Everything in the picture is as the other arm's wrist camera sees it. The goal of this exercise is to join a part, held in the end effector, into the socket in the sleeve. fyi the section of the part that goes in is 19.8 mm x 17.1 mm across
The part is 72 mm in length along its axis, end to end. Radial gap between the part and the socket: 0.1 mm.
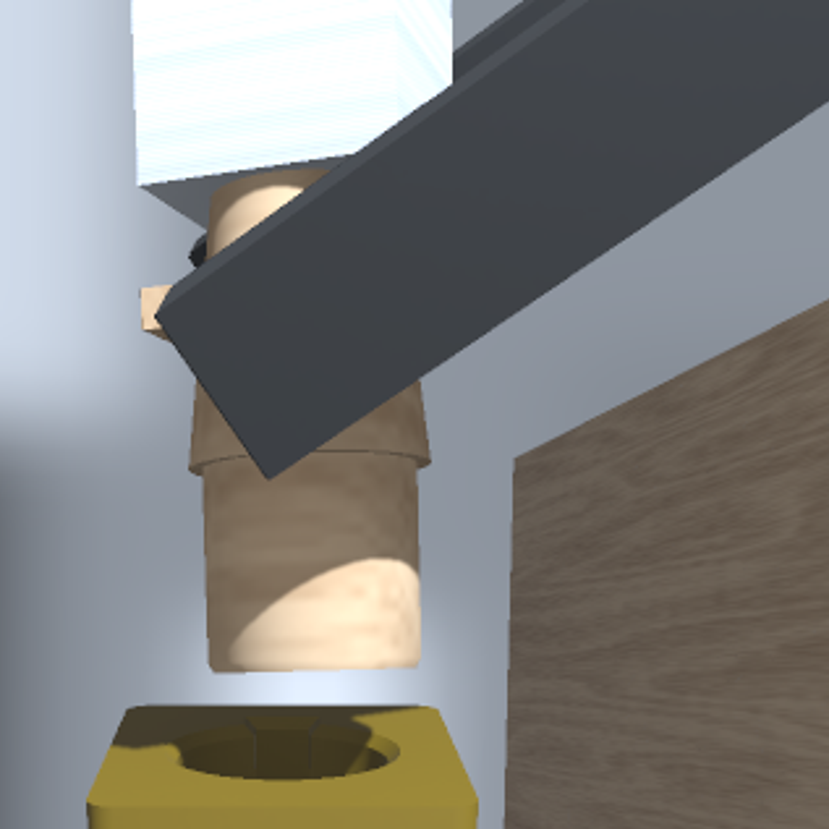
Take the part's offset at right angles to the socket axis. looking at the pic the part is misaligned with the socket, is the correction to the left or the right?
to the left
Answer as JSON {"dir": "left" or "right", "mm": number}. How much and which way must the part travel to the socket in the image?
{"dir": "left", "mm": 2.6}
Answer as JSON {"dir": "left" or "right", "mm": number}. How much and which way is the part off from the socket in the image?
{"dir": "right", "mm": 2.6}
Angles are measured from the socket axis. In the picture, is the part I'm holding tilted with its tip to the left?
No
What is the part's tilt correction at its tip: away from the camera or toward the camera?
The tip needs 11° away from the camera.
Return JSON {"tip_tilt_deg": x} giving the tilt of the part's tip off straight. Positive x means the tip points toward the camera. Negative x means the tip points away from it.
{"tip_tilt_deg": 11}
